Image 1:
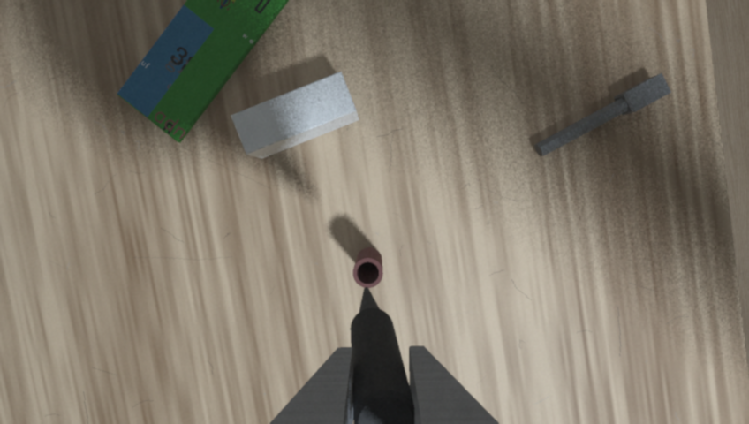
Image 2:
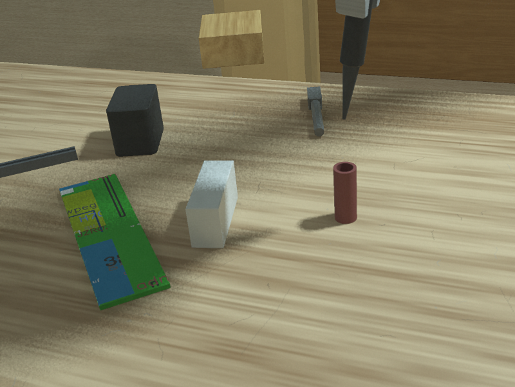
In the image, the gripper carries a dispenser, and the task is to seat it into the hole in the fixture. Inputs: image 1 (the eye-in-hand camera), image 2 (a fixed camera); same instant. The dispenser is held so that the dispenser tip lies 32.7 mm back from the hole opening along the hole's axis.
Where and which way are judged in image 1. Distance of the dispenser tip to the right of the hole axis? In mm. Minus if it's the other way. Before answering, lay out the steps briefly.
Tip at [366, 289], hole at [367, 273]
Gap along the axis ≈ 32.7 mm
Pushed straight in, it lands at [368, 273]
Its miss has a component of 0.1 px right
Scale that way ≈ 2.14 px/mm
Offset = 0.1 / 2.14 = 0.0 mm
Answer: 0.0
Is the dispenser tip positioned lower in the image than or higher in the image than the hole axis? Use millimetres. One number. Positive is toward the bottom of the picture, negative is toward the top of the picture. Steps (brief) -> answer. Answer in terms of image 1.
Tip at [366, 289], hole at [367, 273]
Gap along the axis ≈ 32.7 mm
Pushed straight in, it lands at [368, 273]
Its miss has a component of 0.1 px toward the bottom of the picture
Scale that way ≈ 2.12 px/mm
Offset = 0.1 / 2.12 = 0.0 mm
Answer: 0.0
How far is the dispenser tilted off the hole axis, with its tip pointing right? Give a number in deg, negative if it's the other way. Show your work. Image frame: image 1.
Tip at [366, 289]
50 mm back along its center line: [375, 351]
If it were straight, that would be at [361, 330]
The difference has a component of 13.5 px right
At about 3.56 px/mm, that's 13.5 / 3.56 = 3.8 mm
Its rear end leans asin(3.8 / 50) = 4° that way, so its tip points left
Answer: -4
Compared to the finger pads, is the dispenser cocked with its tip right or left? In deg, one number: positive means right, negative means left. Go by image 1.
-4
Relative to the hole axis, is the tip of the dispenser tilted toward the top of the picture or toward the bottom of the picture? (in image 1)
up
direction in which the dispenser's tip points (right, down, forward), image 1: [-0.07, -0.18, 0.98]
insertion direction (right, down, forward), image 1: [0.00, -0.06, 1.00]
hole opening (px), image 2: [344, 167]
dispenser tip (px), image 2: [344, 119]
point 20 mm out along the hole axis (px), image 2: [344, 138]
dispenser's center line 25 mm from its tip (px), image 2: [349, 78]
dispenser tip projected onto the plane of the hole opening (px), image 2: [344, 167]
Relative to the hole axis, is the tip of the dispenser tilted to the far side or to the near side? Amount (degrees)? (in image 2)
near side, 1°
